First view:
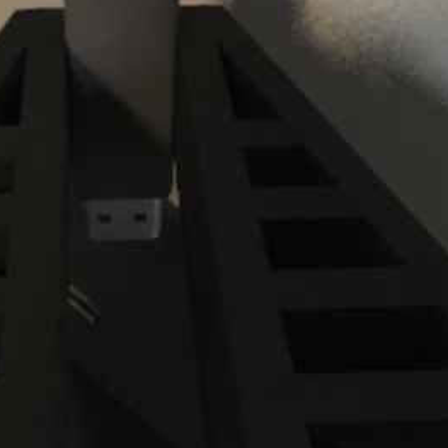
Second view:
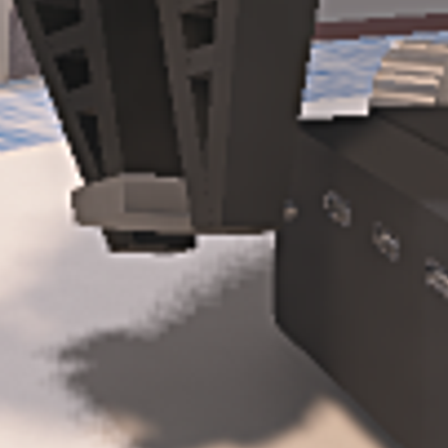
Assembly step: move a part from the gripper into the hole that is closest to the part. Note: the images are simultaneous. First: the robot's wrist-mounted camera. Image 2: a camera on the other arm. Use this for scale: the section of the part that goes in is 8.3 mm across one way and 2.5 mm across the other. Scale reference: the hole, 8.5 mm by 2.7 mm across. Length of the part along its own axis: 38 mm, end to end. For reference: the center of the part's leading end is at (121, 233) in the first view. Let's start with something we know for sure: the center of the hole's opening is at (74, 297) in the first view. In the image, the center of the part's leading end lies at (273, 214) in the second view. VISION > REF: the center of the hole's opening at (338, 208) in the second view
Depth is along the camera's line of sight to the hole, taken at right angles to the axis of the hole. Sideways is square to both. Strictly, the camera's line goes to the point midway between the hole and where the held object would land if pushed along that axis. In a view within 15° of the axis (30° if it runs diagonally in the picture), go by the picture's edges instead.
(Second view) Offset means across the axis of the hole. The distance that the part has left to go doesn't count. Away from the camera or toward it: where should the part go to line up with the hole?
Away from it

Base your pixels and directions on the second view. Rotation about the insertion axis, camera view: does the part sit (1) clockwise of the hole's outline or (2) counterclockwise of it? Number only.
2

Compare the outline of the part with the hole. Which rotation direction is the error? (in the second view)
Counterclockwise

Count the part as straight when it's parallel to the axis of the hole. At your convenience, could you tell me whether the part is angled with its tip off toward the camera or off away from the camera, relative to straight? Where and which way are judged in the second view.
Away

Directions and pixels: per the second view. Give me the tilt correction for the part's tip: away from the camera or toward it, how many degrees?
Toward the camera, 34°

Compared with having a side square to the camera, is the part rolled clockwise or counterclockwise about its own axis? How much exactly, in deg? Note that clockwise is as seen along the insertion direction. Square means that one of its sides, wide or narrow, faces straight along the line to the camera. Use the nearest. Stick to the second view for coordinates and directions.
Can't tell exactly from this view: probably between 7° counterclockwise and 44° counterclockwise. I'd look again from closer, or from another side.

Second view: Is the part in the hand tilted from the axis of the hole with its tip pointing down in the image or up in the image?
Down

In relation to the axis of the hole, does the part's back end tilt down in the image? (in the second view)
No
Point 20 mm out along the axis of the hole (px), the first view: (180, 179)
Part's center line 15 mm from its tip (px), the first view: (121, 121)
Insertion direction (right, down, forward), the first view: [-0.56, 0.69, 0.45]
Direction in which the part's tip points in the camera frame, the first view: [0.01, 0.81, 0.59]
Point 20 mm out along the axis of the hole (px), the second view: (209, 219)
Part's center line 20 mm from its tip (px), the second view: (185, 207)
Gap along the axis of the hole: 10.4 mm
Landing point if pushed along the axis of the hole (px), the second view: (340, 209)
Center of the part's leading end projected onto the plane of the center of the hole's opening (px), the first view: (68, 292)
